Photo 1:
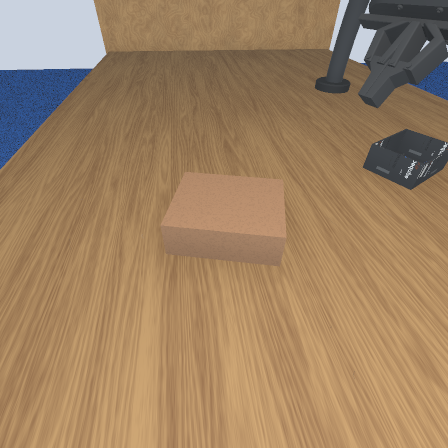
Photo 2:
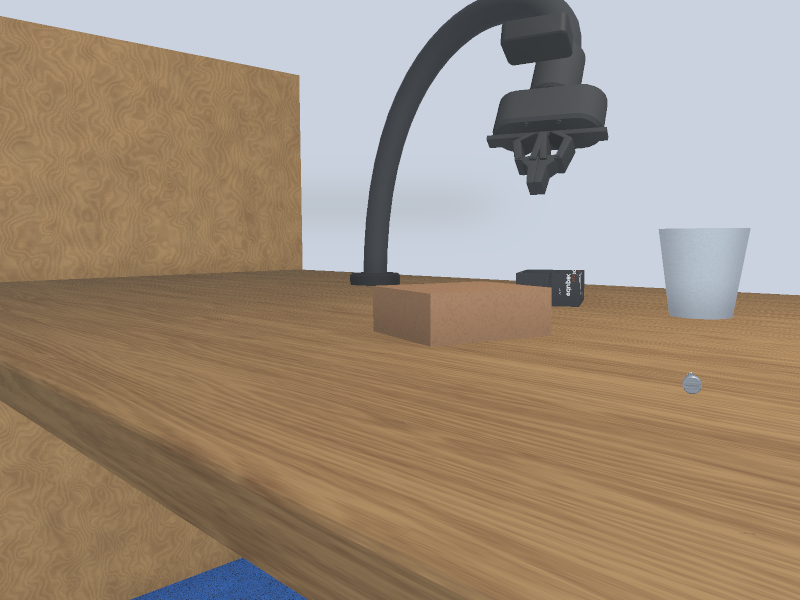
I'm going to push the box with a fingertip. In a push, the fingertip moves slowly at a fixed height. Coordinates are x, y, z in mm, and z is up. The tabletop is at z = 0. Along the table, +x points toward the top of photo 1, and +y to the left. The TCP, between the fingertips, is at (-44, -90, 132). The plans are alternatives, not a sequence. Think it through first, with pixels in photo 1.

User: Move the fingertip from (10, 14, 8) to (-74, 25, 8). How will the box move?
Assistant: Center of mass: (228, 214)
Path: (246, 180) to (241, 220)
Looking along the push, its line passes 15 mm left of the center of mass.
Pushing on the left turns it clockwise.
Answer: It slides, and turns clockwise by about 25° (seen from above).

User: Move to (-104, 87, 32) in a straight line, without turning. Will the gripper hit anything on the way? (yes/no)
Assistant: Path of the gripper's tip: (367, 101) to (182, 221)
Height above the table: 132 mm to 32 mm
After 182 mm, a finger hits the box at (212, 203).
Answer: yes
